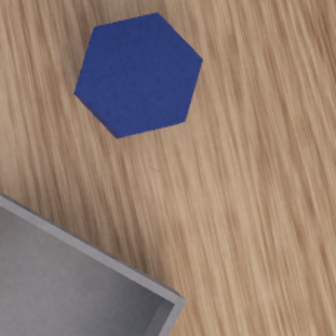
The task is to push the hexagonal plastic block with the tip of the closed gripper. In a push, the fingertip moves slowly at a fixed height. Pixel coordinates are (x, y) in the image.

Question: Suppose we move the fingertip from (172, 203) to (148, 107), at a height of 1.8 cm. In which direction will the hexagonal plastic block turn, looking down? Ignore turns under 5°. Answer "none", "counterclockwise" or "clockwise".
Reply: none
